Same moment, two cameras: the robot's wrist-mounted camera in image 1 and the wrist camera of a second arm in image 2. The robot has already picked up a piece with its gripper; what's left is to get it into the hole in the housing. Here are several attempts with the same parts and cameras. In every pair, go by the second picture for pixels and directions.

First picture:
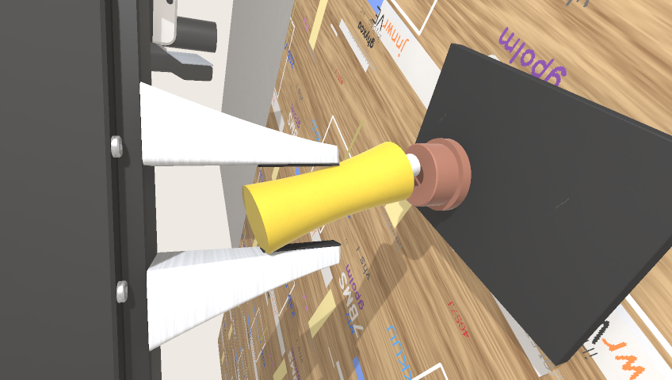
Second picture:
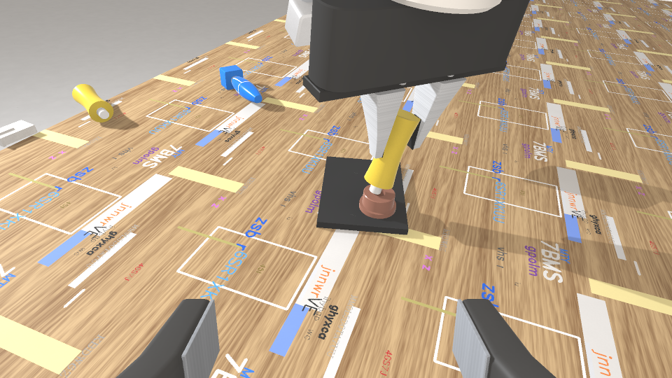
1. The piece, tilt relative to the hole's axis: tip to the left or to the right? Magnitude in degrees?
left, 12°
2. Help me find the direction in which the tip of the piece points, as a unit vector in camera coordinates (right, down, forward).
[-0.28, 0.85, 0.45]

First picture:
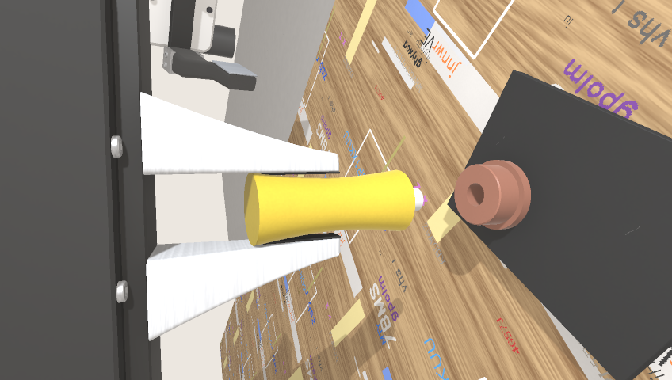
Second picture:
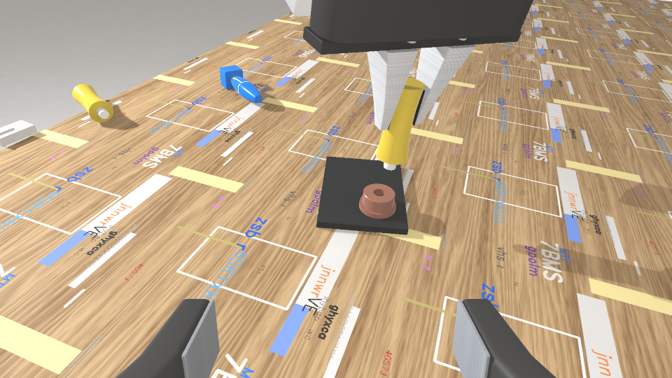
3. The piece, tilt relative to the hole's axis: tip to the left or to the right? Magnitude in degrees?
left, 2°
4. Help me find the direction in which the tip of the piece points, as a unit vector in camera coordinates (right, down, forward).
[-0.10, 0.81, 0.57]

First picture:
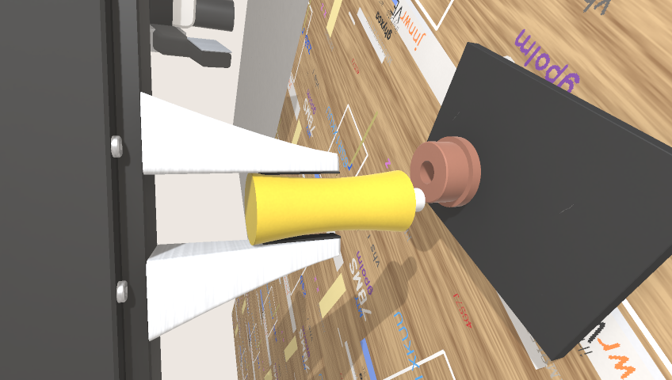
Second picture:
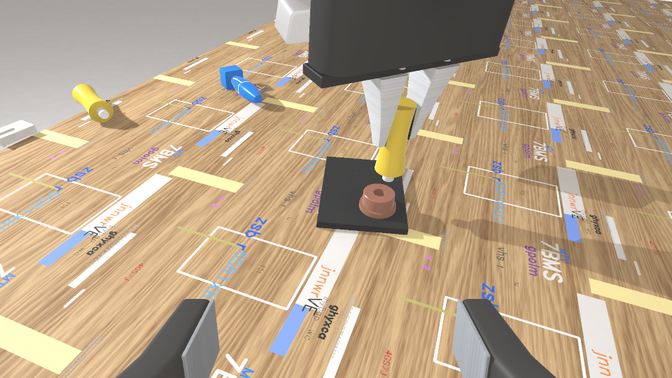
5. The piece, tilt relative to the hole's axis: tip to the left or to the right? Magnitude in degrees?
0°
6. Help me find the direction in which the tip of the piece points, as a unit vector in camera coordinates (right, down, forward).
[-0.06, 0.80, 0.59]

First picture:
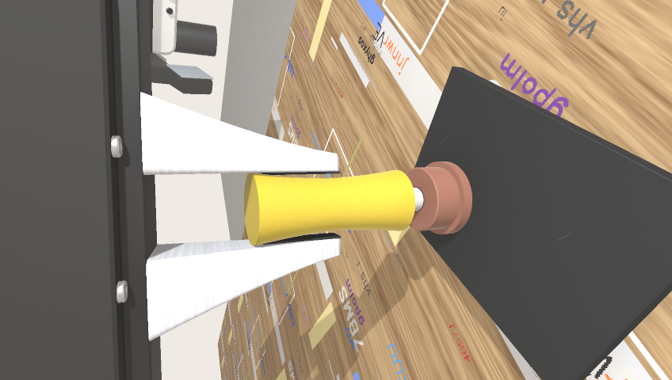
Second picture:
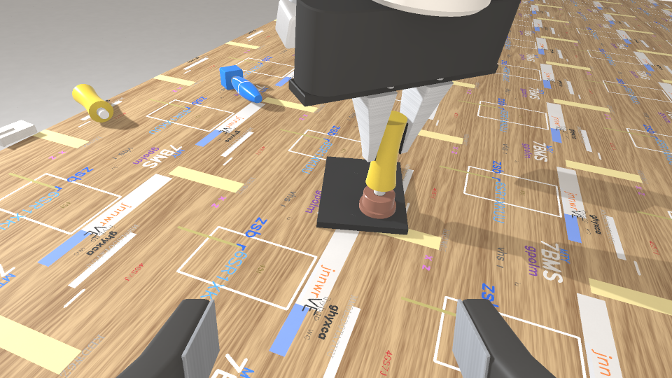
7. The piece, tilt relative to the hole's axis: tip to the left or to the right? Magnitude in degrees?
0°
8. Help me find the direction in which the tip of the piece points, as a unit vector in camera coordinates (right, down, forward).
[-0.06, 0.80, 0.59]

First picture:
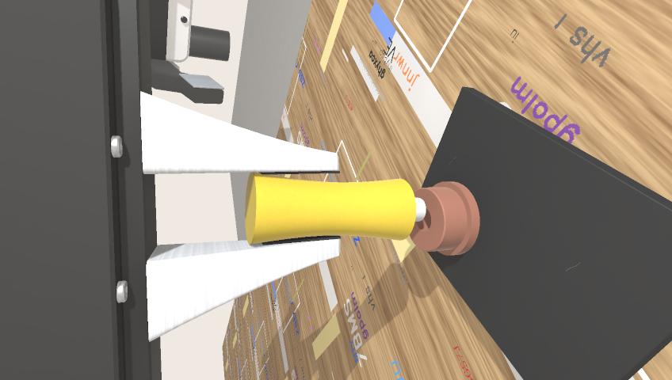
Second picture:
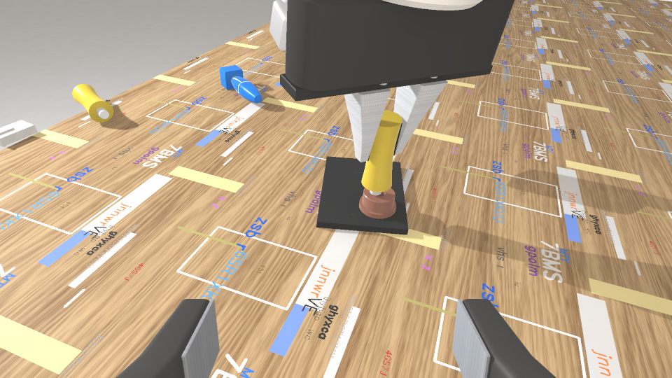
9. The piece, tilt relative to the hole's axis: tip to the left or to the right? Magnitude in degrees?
right, 1°
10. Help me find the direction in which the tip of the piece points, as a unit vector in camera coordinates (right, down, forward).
[-0.04, 0.78, 0.63]

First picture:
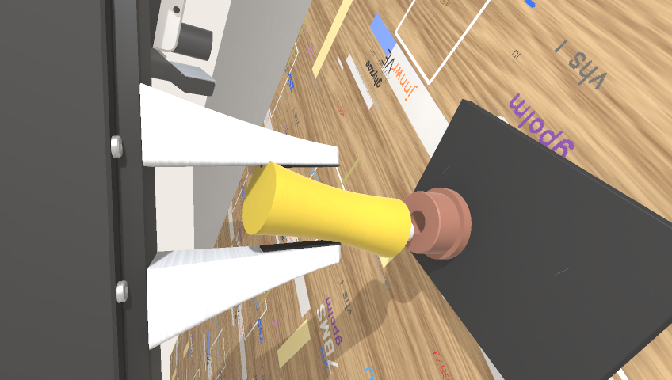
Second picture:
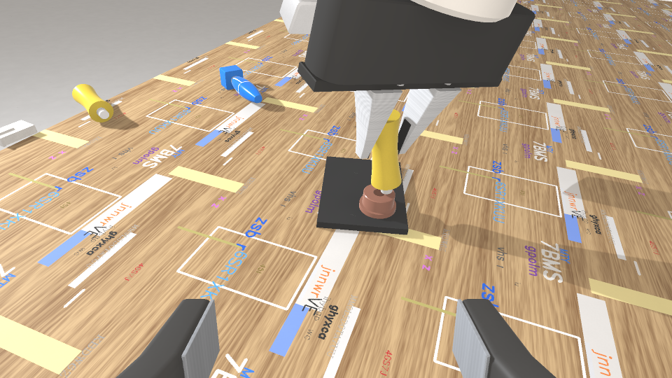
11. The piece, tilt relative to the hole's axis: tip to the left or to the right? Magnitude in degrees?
right, 9°
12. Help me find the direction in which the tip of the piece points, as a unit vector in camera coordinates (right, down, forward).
[0.11, 0.80, 0.59]
